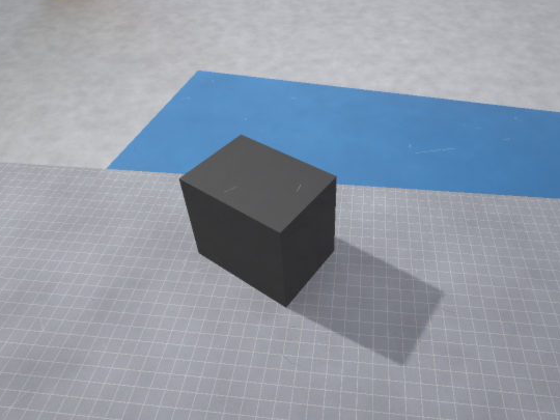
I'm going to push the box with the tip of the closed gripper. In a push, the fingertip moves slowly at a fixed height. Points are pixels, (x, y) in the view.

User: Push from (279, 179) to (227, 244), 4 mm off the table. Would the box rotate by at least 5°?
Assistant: Yes.
